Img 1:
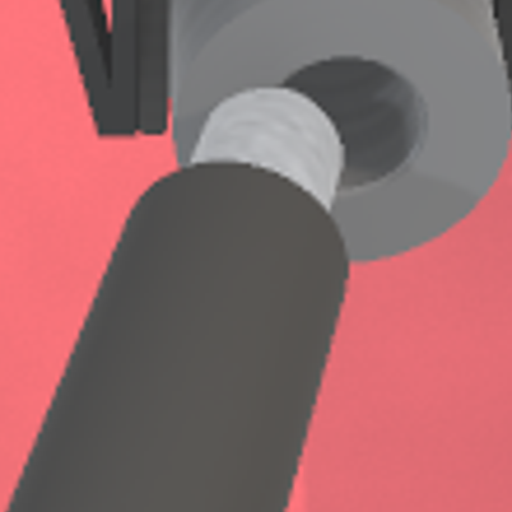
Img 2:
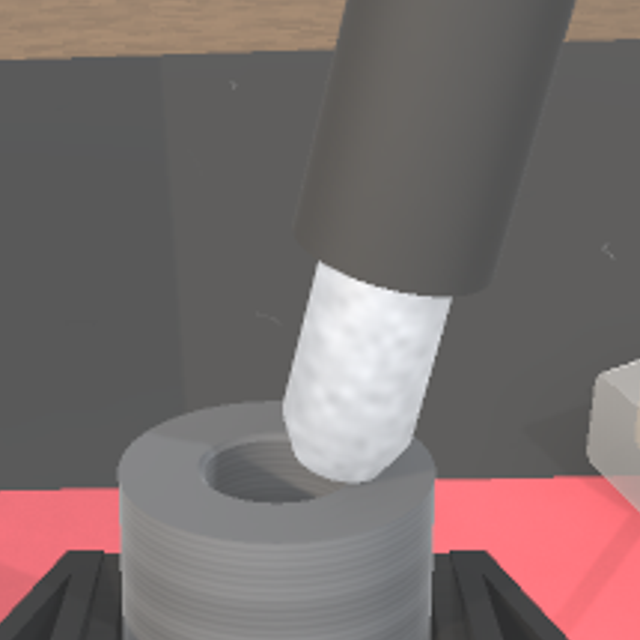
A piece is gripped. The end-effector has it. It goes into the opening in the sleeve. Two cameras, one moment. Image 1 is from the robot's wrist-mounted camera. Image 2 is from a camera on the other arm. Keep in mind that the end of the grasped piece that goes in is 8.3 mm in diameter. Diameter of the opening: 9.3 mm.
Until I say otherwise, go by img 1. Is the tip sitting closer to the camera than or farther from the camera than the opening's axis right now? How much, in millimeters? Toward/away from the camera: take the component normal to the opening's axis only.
closer, 0.8 mm
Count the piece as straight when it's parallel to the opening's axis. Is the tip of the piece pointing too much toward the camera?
No
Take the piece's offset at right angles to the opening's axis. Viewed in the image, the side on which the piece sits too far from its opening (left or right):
Left
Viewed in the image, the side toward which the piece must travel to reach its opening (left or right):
Right
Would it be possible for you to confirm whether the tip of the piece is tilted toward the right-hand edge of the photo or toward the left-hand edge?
It is tilted toward the right-hand edge.
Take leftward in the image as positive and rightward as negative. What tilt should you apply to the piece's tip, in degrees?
12°
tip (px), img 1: (278, 130)
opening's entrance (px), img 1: (342, 127)
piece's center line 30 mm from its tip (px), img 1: (179, 422)
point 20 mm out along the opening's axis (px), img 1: (368, 338)
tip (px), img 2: (337, 457)
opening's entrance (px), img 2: (276, 466)
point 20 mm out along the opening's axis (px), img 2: (276, 162)
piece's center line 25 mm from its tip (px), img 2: (436, 87)
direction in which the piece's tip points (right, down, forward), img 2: [-0.22, 0.89, 0.39]
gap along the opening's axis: 0.8 mm
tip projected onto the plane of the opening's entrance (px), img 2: (337, 469)
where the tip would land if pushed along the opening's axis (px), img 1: (278, 122)
